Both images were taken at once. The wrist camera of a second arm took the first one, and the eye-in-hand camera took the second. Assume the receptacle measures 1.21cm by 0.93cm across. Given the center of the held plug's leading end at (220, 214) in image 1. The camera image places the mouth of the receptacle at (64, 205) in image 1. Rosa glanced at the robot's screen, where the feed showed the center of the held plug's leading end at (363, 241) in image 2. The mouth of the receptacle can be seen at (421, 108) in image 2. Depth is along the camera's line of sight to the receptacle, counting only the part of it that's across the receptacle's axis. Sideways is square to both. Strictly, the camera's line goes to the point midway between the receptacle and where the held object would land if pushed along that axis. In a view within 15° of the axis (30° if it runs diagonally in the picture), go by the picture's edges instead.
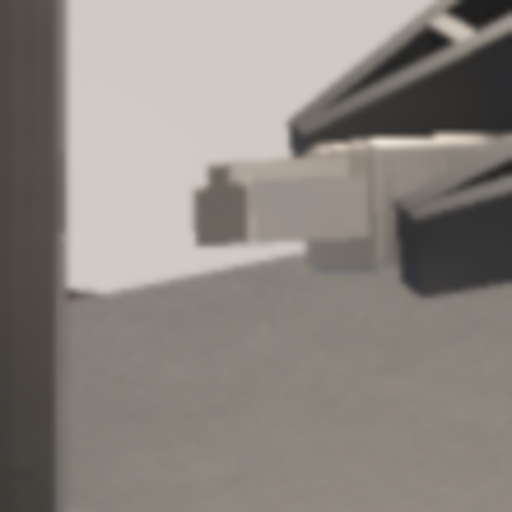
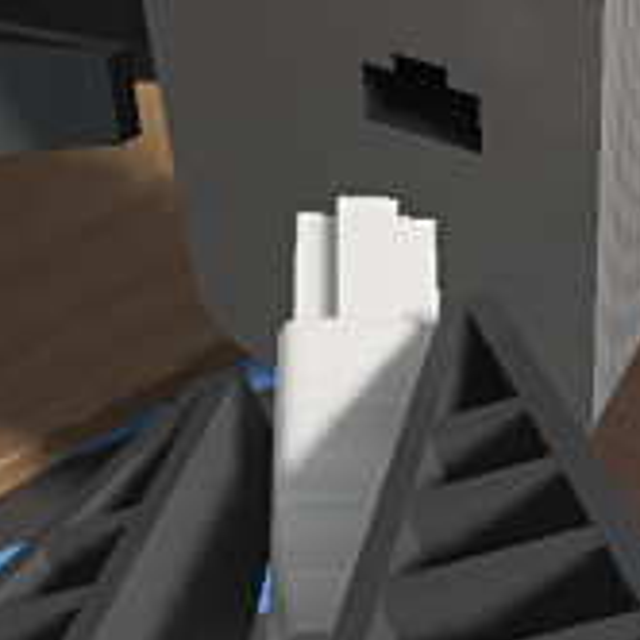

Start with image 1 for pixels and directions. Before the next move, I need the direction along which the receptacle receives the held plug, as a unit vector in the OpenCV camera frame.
[-1.00, -0.01, 0.09]

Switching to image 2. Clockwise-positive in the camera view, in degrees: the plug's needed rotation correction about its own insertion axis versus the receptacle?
-8°

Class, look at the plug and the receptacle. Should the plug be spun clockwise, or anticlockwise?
anticlockwise

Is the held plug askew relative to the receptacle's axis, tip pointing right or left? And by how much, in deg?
25° left

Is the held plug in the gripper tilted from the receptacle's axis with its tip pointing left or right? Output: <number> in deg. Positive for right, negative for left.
-25

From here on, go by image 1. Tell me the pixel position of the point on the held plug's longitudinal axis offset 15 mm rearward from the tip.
(338, 208)

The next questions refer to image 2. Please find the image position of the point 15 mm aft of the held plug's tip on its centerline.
(365, 372)

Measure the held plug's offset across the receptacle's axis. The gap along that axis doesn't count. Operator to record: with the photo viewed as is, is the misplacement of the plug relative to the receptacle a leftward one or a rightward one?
Rightward

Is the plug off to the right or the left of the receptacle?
It's off to the right.

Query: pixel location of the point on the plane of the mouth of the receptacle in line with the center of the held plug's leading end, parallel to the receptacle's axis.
(447, 126)

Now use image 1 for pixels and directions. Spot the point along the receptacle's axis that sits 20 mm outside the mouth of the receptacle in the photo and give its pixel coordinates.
(255, 204)

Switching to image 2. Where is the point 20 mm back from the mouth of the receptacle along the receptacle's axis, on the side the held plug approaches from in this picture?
(317, 247)

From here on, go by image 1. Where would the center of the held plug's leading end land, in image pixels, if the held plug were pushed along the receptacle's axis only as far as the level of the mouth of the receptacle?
(65, 215)

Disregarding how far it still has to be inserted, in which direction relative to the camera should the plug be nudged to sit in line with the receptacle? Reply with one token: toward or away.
toward

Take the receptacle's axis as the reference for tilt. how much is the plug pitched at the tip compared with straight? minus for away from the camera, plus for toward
+28°

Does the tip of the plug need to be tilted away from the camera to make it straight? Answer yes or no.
yes
